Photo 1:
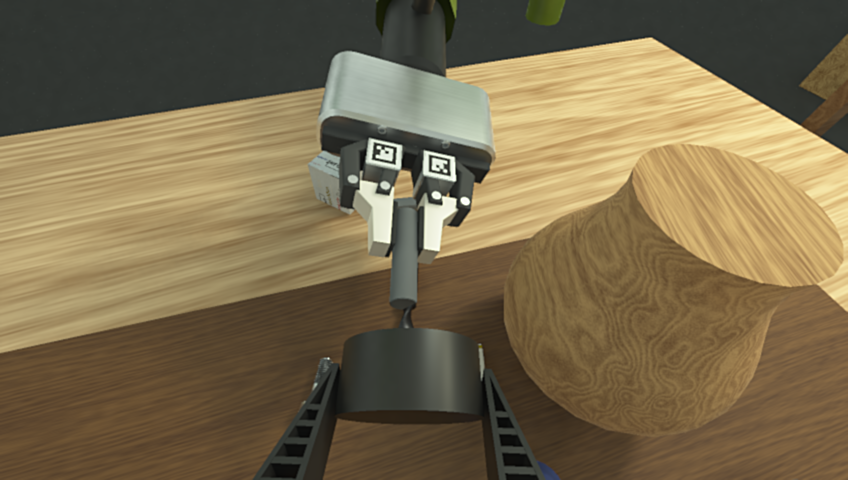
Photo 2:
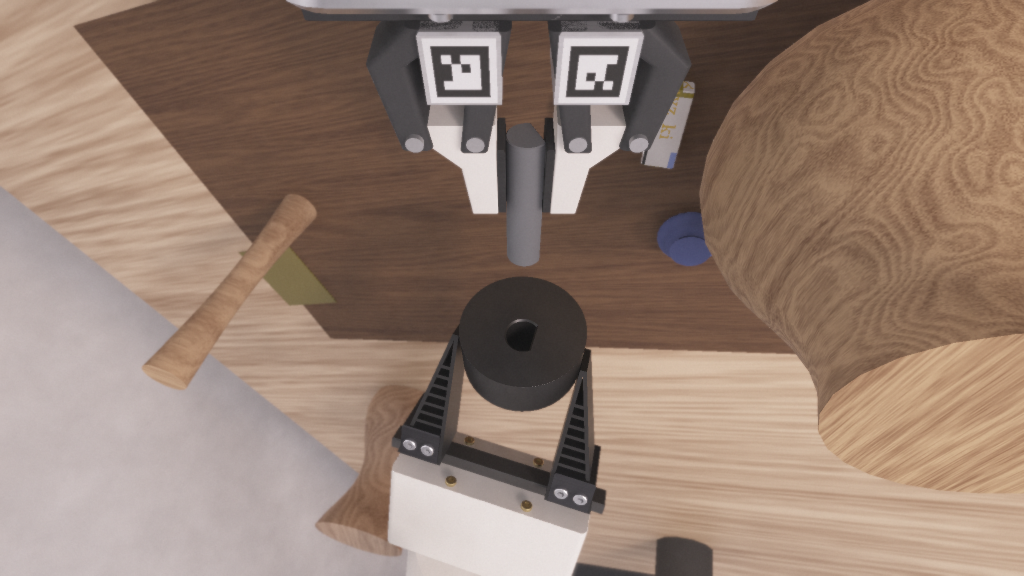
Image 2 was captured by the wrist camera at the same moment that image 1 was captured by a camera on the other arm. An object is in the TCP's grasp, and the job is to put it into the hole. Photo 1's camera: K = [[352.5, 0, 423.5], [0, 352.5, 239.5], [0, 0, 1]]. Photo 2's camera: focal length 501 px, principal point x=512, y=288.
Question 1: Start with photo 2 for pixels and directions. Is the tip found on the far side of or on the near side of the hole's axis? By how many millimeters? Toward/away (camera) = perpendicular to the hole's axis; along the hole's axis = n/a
19 mm to the far side

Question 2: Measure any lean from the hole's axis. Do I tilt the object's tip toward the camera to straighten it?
No.

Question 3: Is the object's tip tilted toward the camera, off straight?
Yes.

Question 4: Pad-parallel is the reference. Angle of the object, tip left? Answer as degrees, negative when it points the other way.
0

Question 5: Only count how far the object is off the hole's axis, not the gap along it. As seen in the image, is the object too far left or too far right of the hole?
Too far left

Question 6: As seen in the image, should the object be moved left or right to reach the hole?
Right

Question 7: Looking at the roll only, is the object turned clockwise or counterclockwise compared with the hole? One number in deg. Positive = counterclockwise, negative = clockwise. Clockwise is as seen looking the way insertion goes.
40

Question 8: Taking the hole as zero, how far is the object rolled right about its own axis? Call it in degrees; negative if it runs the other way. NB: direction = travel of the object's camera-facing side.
40
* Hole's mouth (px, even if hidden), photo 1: x=413, y=346
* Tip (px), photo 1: x=403, y=304
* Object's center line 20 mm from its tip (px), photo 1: x=404, y=263
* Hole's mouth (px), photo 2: x=523, y=334
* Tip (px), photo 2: x=524, y=253
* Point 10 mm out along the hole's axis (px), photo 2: x=523, y=320
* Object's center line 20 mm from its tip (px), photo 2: x=525, y=211
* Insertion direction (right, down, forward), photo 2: [0.00, 0.58, 0.81]
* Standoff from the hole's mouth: 22 mm
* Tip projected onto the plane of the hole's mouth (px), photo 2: x=522, y=291
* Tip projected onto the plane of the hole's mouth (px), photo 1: x=401, y=359
